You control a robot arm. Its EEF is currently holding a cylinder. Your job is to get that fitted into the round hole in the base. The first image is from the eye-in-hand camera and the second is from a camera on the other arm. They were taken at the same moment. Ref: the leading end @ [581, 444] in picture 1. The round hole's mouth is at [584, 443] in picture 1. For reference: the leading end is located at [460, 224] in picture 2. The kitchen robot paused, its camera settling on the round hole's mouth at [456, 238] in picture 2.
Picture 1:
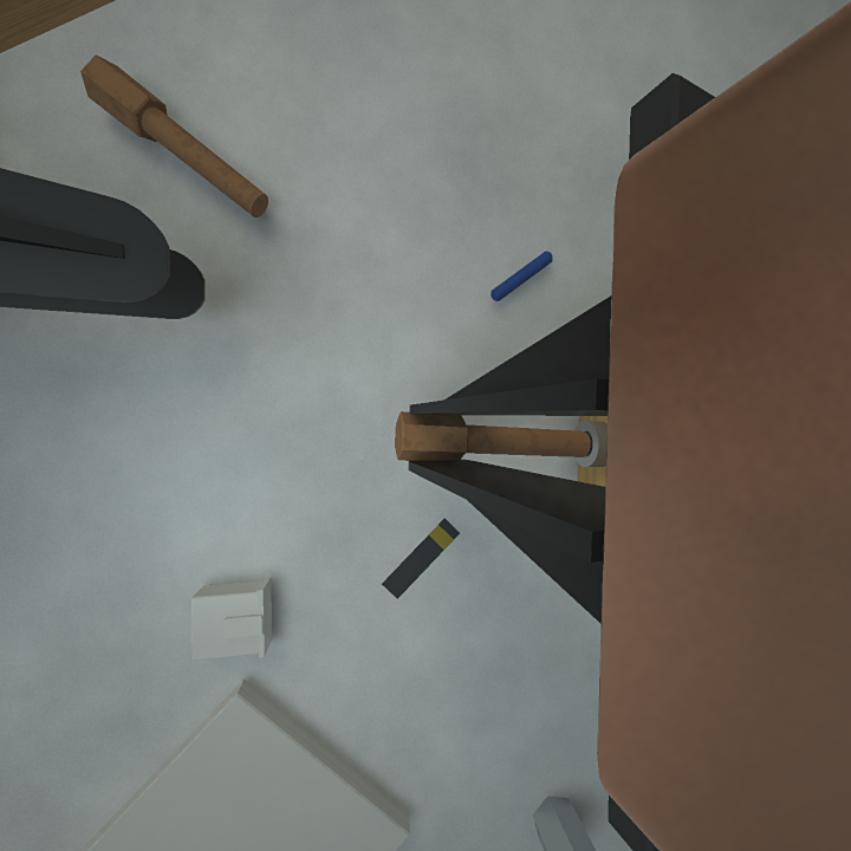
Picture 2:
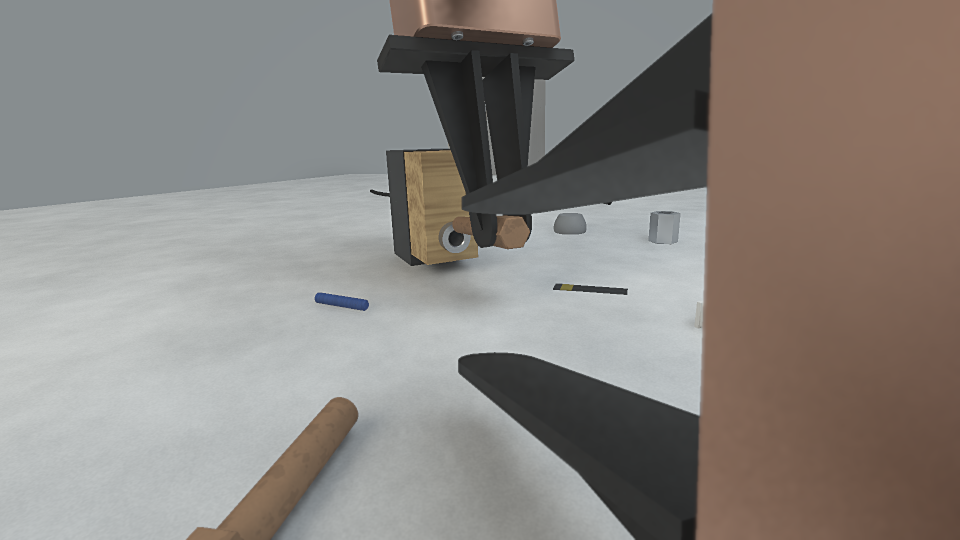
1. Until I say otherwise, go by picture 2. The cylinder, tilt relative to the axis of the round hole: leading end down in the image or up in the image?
Down
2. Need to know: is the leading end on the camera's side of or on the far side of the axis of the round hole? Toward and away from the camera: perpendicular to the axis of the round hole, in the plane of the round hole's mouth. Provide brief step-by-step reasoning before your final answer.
Picture 2: leading end at [460, 224], round hole at [456, 238]
Picture 1: leading end at [581, 444], round hole at [584, 443]
Let g be the gap along the axis, d the offset away from picture 2's camera, and s the offset downward in picture 2
s ≈ -8.2 mm
In picture 2 it looks -1.4 mm out along the axis: 0.43 g + 0.9 d + 0.03 s = -1.4
In picture 1 it looks 1.0 mm out along the axis: 0.85 g + 0.26 d + 0.46 s = 1.0
Solving: g = 7.0 mm, d = -4.6 mm
Answer: Camera's side
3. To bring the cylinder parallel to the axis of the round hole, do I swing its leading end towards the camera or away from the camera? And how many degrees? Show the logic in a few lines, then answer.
Leading end at [460, 224]
50 mm back along its center line: [497, 230]
If it were straight, that would be at [501, 240]
The difference has a component of 6.8 px towards the camera
At about 1.82 px/mm, that's 6.8 / 1.82 = 3.7 mm
Its rear end leans asin(3.7 / 50) = 4° that way, so its leading end points away from the camera
Answer: Towards, 4°
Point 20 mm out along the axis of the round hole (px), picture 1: [536, 443]
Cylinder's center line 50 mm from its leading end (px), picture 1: [450, 438]
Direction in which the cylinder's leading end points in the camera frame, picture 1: [0.97, 0.05, 0.24]
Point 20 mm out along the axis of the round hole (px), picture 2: [470, 244]
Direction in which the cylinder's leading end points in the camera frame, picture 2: [-0.40, -0.15, 0.91]
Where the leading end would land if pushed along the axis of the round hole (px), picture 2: [455, 222]
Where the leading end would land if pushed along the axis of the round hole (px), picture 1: [599, 444]
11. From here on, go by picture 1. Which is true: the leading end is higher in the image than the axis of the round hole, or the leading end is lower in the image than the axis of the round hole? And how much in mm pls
Lower, 0.1 mm
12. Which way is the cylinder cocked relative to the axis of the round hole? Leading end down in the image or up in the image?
Down
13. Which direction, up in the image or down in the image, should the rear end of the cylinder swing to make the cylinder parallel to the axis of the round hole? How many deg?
Down, 2°
